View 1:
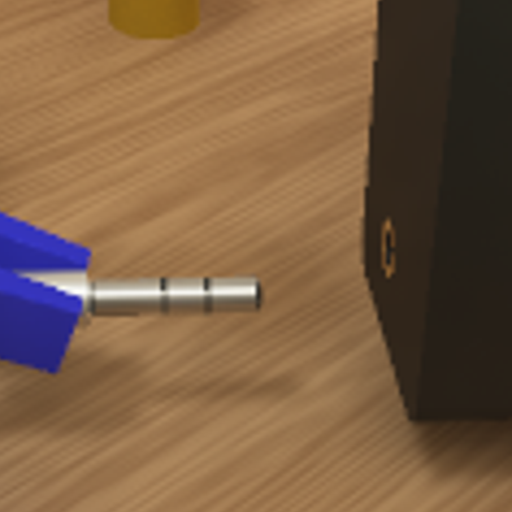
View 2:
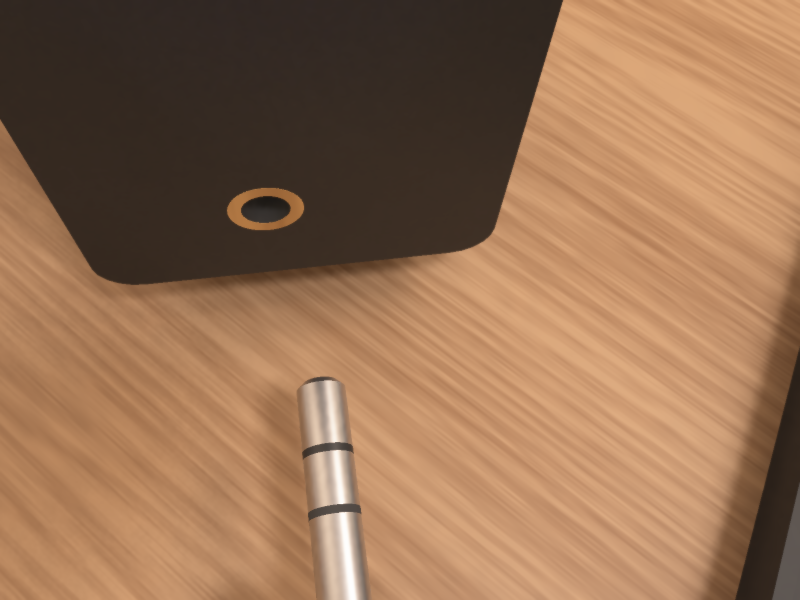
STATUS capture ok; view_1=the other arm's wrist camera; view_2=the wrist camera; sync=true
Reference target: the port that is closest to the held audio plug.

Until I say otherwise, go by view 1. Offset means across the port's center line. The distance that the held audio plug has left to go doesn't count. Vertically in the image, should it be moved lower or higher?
Higher

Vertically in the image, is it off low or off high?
Low

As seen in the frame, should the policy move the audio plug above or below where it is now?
Above
